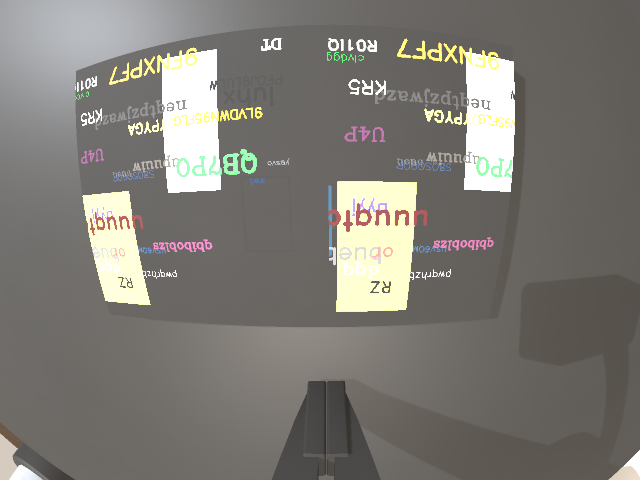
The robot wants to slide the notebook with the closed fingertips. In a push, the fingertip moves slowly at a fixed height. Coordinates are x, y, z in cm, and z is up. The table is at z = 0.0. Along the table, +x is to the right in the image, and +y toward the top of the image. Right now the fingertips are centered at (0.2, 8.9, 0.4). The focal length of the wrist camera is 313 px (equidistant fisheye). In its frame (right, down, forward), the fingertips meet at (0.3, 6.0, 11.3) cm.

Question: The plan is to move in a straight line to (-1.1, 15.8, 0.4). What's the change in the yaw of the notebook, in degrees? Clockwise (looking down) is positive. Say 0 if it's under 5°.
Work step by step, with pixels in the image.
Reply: The push goes from (326, 392) to (284, 218).
In the image, it goes mostly up.
The center of mass is at (280, 183).
The push's line passes through the center of mass.
Pushing up, through the center of mass, slides it with almost no turn.
Answer: 0

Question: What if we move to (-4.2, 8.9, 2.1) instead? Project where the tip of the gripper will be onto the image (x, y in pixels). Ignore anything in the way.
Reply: (205, 415)
